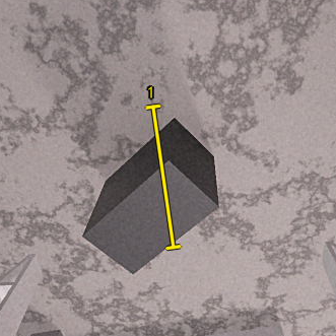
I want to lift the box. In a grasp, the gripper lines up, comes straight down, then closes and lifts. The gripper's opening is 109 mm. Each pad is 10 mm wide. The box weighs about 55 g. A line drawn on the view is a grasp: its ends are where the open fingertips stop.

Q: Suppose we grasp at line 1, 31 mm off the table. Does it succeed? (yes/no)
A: yes
